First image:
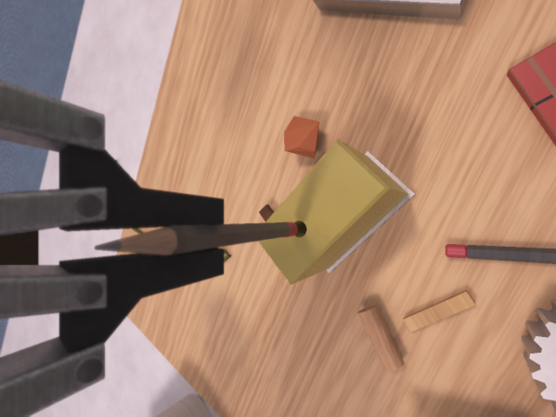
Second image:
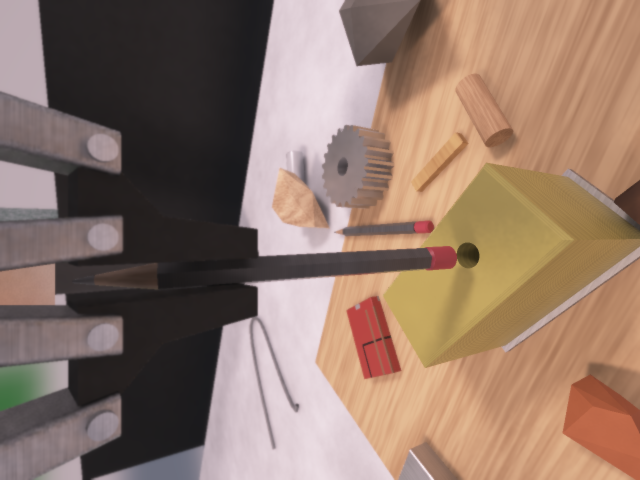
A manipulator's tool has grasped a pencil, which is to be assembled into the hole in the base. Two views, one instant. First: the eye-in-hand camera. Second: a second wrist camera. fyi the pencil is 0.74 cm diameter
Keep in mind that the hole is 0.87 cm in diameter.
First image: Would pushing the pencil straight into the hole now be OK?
Not yet. Swing the pencil's tail end 10° to the far side, pivoting on its leading end. Then push it straight in.
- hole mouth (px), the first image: (299,229)
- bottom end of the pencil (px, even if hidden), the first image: (291,229)
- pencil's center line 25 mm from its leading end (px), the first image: (271,231)
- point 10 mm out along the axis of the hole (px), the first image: (289,230)
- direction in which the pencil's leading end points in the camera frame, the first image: [0.37, 0.03, 0.93]
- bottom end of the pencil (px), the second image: (451,257)
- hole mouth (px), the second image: (467,255)
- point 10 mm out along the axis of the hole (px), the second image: (447,256)
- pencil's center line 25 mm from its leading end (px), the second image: (383,261)
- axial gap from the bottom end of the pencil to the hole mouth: 0.0083 m
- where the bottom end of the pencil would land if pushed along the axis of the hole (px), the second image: (467,256)
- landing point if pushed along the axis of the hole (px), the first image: (299,228)
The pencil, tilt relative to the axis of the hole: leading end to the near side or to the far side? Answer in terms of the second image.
near side
